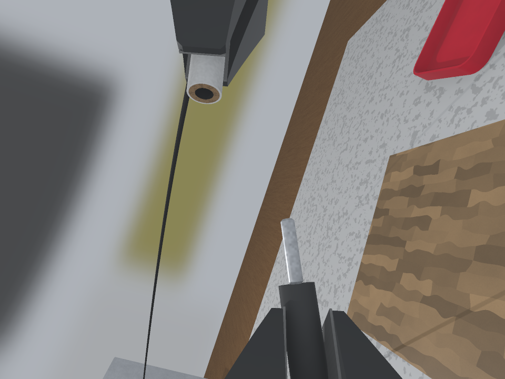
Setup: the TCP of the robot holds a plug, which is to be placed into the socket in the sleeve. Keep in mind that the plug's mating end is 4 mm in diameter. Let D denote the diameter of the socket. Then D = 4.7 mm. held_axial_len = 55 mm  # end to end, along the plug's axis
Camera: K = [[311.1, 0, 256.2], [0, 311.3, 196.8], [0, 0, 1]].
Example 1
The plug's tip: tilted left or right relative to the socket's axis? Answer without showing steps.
left
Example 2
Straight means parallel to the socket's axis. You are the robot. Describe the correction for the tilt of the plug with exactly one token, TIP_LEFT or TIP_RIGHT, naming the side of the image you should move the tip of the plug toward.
TIP_RIGHT
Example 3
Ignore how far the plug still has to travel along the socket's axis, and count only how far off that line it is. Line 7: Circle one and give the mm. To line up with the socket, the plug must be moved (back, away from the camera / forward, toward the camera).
Forward, toward the camera, 18.0 mm
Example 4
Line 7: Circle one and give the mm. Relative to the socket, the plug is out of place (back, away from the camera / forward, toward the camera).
Back, away from the camera, 18.0 mm
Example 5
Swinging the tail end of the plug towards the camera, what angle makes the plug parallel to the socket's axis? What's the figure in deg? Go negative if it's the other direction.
3
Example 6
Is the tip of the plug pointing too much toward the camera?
Yes
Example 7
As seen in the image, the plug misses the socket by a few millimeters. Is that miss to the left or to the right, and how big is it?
To the right, 24.2 mm
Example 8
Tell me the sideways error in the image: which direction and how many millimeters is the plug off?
Right, 24.2 mm
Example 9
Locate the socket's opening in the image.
(204, 93)
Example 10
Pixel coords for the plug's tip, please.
(287, 219)
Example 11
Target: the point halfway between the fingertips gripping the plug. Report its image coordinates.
(304, 317)
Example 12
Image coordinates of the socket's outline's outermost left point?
(194, 93)
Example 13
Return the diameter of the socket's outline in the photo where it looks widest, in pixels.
19 px
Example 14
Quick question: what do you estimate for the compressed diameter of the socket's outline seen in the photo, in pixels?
11 px
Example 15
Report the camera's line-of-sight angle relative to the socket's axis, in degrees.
55°
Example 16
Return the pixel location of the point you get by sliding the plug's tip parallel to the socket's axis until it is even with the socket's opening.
(288, 134)
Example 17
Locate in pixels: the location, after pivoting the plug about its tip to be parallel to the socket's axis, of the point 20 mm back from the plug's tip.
(286, 292)
